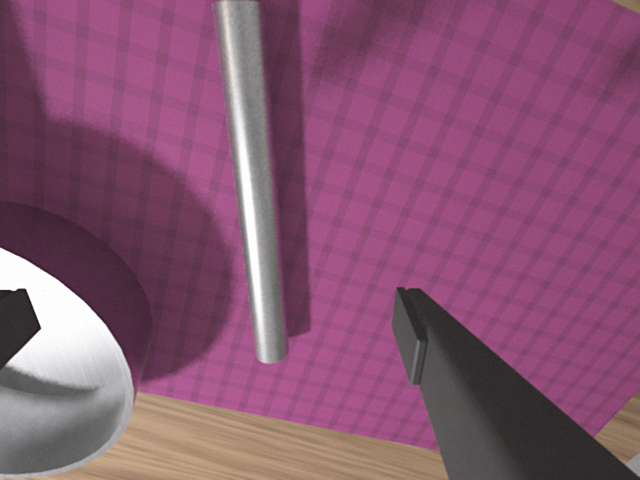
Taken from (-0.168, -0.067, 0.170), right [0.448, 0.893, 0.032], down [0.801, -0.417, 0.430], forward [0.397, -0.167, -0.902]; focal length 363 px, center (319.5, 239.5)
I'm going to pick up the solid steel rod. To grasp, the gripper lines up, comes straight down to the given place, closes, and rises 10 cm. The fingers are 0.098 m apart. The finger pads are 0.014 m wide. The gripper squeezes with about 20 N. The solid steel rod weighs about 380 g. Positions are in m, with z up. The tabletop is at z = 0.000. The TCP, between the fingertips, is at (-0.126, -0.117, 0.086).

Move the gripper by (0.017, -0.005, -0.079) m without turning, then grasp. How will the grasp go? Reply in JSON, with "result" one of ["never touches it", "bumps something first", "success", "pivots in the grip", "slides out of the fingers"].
{"result": "success"}

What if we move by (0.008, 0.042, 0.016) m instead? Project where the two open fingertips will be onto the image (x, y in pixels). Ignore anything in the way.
(158, 306) and (589, 304)
